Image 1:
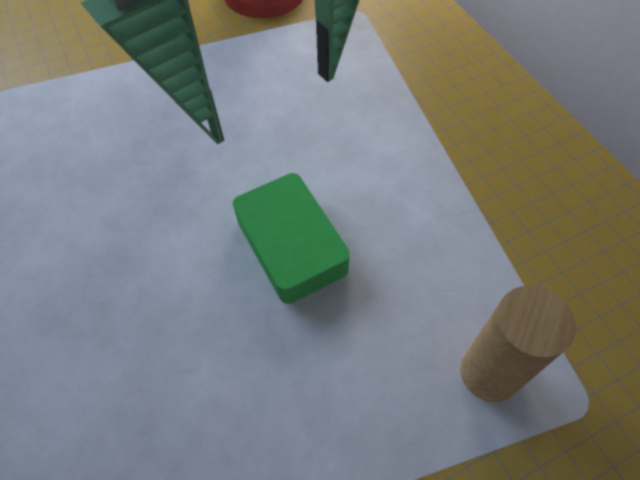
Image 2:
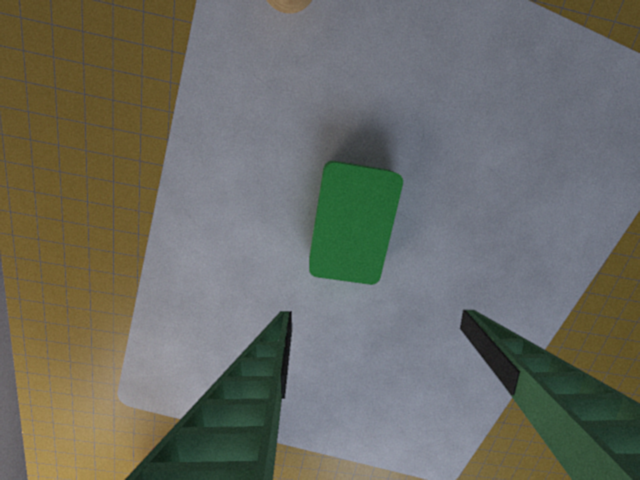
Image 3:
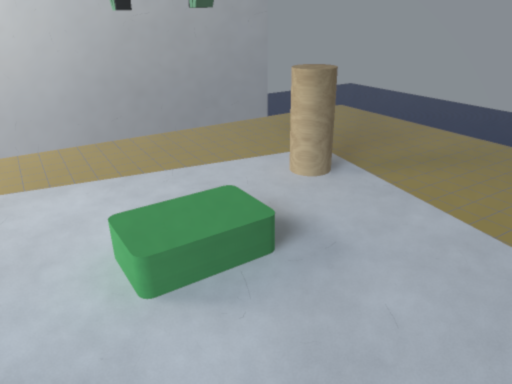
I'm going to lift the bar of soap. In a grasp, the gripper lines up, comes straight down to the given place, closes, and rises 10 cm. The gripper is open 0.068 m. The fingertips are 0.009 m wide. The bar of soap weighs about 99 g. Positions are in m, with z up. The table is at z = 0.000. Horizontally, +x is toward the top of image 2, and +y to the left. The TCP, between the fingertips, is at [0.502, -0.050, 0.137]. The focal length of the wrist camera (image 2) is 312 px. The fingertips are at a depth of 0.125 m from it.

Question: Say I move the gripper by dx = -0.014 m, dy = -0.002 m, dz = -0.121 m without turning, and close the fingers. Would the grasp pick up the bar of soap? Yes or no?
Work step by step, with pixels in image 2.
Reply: Open fingertips: [305, 250] and [391, 249]
Their height above the table: 0.016 m
Way in: clear.
The fingers overlap it by 0.010 m from their tips.
Width at the pads: 0.057 m
Once gripped, the pads press on it about 10° from head-on.
Weight: about 99 g
Center of mass: [352, 223], 0.021 m horizontally from the middle of where it's gripped
The pads can hold that.
Answer: Yes

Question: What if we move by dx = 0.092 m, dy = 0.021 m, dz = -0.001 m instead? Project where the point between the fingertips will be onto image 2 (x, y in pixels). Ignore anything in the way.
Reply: [326, 61]

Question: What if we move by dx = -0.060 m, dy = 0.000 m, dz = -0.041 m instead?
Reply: [357, 370]

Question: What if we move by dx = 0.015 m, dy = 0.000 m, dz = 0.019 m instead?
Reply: [390, 311]

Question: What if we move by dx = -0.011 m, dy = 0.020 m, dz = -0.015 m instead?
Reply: [324, 323]
